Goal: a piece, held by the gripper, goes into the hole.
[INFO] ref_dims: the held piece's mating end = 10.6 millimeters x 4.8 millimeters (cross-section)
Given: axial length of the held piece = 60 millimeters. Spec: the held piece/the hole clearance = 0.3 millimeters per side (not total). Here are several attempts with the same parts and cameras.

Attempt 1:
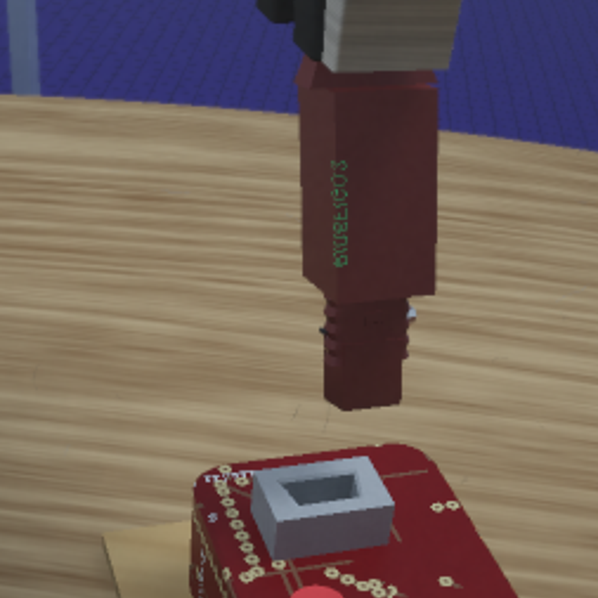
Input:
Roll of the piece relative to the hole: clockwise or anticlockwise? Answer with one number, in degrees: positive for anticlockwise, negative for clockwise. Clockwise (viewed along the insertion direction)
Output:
0

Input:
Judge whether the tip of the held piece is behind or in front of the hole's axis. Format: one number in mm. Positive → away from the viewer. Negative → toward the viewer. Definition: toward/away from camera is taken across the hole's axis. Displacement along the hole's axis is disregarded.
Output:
1.8

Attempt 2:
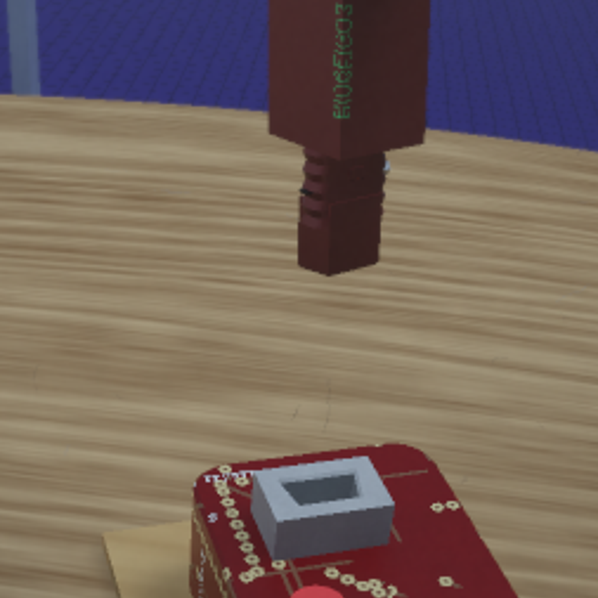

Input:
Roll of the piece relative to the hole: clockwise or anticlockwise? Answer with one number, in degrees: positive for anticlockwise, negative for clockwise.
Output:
20

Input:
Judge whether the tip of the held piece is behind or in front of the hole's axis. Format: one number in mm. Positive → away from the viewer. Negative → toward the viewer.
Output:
1.2

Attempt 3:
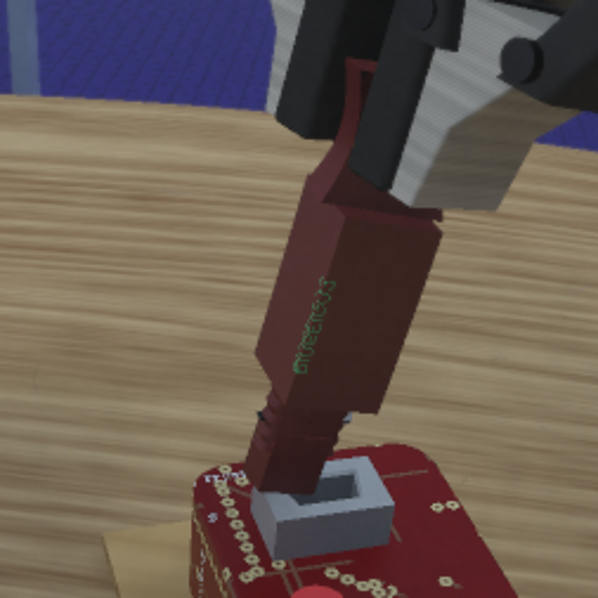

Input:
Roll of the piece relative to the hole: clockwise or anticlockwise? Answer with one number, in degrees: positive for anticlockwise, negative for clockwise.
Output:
0

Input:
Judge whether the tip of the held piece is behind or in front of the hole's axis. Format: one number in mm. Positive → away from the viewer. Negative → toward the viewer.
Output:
-2.0
